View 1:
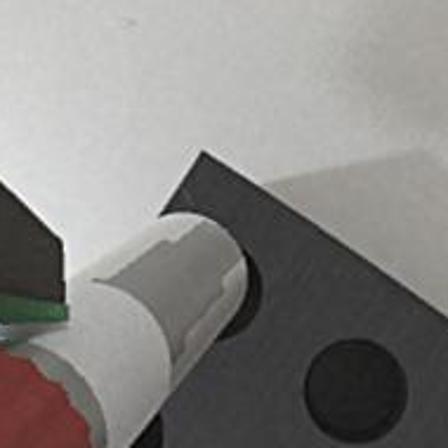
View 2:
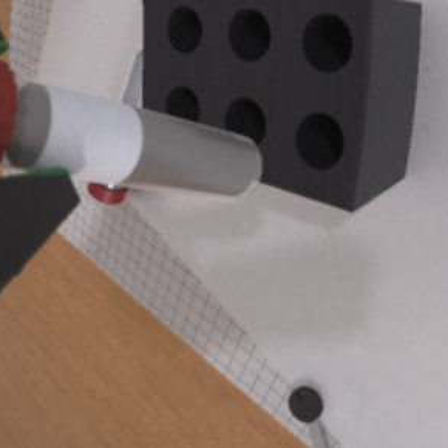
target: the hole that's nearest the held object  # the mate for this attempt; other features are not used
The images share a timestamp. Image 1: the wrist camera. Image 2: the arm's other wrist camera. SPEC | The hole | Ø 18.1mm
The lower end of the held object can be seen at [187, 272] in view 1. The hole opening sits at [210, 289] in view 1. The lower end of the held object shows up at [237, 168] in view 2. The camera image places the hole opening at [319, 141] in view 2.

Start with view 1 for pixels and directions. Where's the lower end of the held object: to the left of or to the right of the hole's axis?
right

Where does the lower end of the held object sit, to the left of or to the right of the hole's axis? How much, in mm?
right, 1.5 mm
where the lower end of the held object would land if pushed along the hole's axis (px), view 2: [315, 142]
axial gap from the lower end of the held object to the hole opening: 42.8 mm
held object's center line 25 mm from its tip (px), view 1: [137, 319]
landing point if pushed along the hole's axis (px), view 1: [219, 290]

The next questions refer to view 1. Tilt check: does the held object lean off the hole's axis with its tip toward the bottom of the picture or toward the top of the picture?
up

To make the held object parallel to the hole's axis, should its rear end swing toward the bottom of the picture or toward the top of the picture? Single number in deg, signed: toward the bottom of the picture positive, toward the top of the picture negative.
-16
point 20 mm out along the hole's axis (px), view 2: [287, 152]
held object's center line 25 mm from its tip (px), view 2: [172, 155]
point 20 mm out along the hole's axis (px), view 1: [196, 281]

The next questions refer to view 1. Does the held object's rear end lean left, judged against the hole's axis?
yes

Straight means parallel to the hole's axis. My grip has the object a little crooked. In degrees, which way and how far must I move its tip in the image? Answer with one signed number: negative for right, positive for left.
6°
